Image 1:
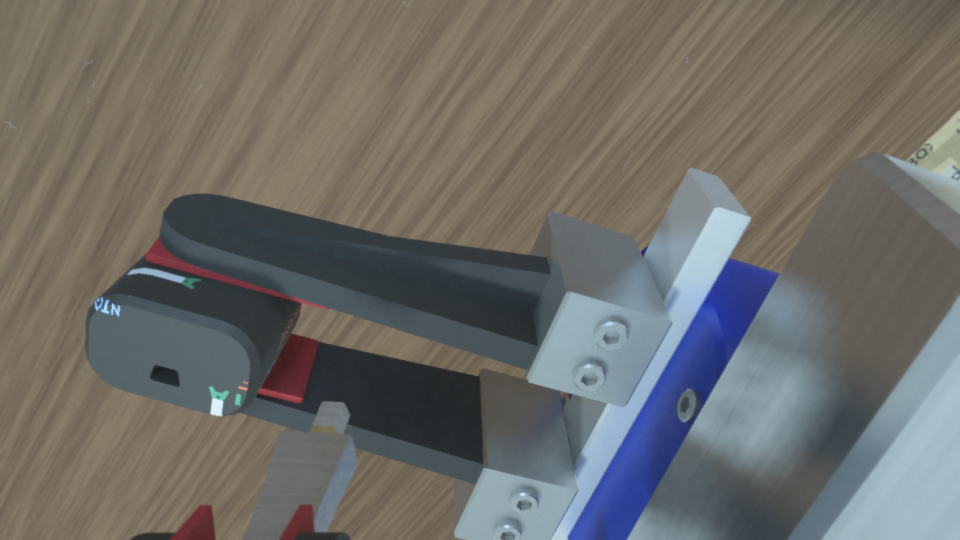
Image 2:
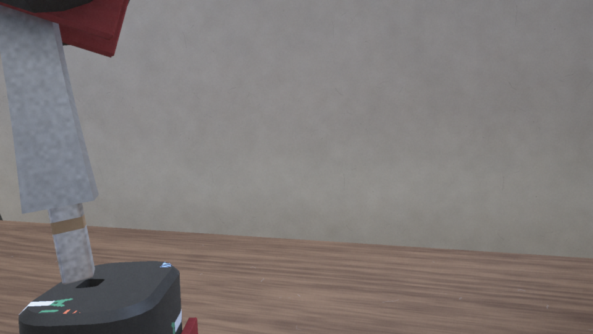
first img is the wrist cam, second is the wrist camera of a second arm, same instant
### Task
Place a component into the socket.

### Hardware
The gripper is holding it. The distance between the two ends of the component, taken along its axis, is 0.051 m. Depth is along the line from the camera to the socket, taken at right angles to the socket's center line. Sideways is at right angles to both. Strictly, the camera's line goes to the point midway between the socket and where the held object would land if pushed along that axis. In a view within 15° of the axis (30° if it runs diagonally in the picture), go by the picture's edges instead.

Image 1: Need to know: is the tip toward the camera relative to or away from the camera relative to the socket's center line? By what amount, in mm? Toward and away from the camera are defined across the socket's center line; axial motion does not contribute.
Toward, 16.2 mm
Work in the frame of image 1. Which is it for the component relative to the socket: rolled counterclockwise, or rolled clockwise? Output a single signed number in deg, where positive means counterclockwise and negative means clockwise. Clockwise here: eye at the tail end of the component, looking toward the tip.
+18.8
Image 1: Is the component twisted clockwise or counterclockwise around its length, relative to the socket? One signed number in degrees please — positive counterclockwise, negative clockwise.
+18.8
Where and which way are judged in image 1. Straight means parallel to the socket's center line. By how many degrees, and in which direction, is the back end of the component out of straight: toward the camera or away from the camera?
7.4°, away from the camera
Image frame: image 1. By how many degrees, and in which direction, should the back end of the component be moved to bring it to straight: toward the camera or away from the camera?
7.4°, toward the camera
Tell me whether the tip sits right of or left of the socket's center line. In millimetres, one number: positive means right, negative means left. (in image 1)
+21.7
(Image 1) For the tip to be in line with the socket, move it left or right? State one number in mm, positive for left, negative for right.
+21.7
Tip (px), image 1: (334, 408)
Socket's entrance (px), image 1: (165, 375)
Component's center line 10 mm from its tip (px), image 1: (310, 468)
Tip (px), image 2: (79, 276)
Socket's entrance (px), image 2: (91, 283)
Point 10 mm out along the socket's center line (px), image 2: (86, 214)
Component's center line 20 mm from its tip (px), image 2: (35, 52)
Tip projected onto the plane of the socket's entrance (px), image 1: (349, 371)
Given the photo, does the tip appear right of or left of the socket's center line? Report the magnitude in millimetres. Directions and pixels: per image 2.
Left, 1.1 mm
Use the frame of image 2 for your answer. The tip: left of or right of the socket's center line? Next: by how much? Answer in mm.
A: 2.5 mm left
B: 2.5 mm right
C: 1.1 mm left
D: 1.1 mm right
C
